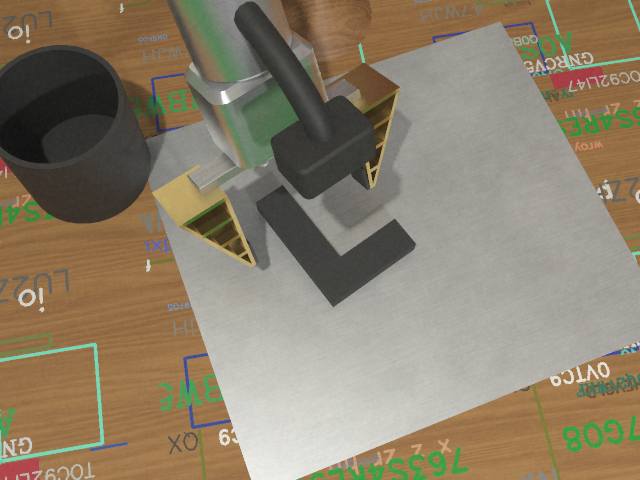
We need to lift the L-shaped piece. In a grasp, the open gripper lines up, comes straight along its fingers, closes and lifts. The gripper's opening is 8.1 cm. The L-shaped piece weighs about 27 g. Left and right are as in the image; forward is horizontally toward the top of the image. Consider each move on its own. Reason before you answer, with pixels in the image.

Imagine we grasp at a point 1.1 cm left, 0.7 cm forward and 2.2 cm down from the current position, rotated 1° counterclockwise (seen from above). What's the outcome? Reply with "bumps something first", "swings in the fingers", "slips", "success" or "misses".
Open fingertips: [239, 256] and [340, 187]
Their height above the table: 0.9 cm
Way in: clear.
The fingers overlap it by 0.6 cm from their tips.
Width at the pads: 2.1 cm
Once gripped, the pads press on it head-on.
Weight: about 27 g
Center of mass: [331, 247]
The pads can hold that.
Answer: success

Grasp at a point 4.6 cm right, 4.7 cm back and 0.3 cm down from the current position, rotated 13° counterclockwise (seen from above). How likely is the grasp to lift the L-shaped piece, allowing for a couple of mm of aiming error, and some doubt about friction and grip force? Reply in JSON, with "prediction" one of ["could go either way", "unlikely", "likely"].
Open fingertips: [338, 342] and [425, 246]
Their height above the table: 2.8 cm
Way in: clear.
Between the pads: nothing. They close 3.1 cm to the side of it.
Answer: {"prediction": "unlikely"}

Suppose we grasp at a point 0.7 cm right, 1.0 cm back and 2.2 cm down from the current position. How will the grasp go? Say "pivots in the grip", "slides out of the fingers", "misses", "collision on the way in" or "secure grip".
Open fingertips: [266, 281] and [369, 212]
Their height above the table: 0.9 cm
Way in: clear.
The fingers overlap it by 0.7 cm from their tips.
Width at the pads: 2.1 cm
Once gripped, the pads press on it head-on.
Weight: about 27 g
Center of mass: [331, 247]
The pads can hold that.
Answer: secure grip
